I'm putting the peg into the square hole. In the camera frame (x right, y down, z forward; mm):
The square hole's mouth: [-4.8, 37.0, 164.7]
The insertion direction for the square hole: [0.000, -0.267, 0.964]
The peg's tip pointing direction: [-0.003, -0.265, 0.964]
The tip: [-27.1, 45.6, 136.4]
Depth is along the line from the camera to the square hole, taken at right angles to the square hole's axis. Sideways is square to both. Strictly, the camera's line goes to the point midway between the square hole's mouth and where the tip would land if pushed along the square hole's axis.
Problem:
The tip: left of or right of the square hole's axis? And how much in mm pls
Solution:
left, 21.8 mm
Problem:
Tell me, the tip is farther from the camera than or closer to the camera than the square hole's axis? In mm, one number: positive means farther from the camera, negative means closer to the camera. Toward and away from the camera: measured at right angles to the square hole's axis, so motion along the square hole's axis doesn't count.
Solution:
+5.0
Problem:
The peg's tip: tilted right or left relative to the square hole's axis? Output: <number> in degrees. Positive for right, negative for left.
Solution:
0
